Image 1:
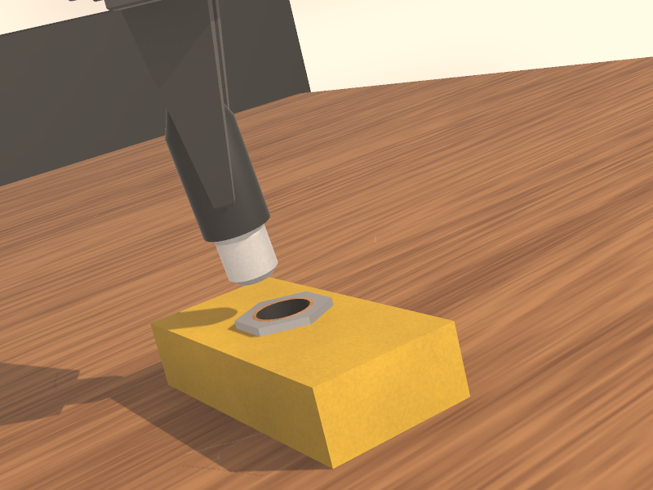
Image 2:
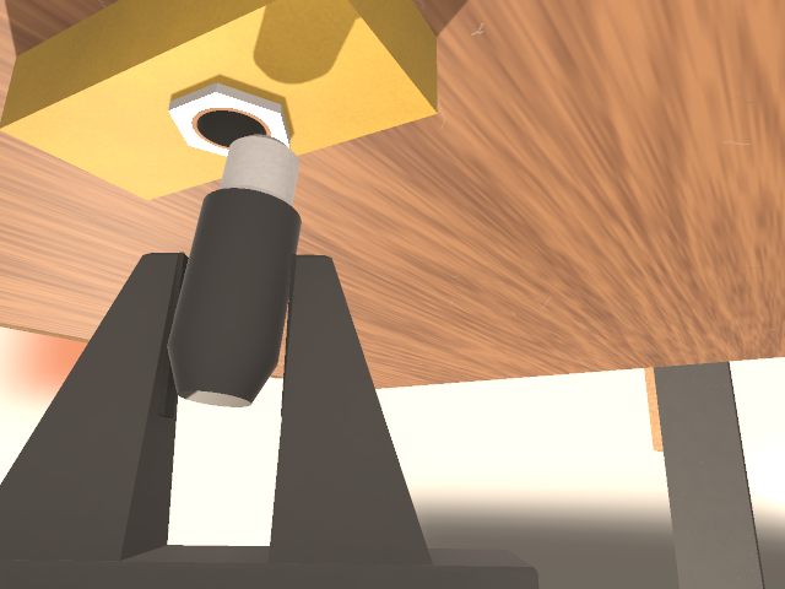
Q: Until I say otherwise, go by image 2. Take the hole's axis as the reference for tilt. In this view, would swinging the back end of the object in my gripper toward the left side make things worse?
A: Yes
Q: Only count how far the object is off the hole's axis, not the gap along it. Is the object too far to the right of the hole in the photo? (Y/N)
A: Y
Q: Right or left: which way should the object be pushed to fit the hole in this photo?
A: It should be pushed to the left.
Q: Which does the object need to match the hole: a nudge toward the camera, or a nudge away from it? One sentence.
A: It needs a nudge away from the camera.
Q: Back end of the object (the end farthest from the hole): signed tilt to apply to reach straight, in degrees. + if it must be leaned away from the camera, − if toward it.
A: 3.9°
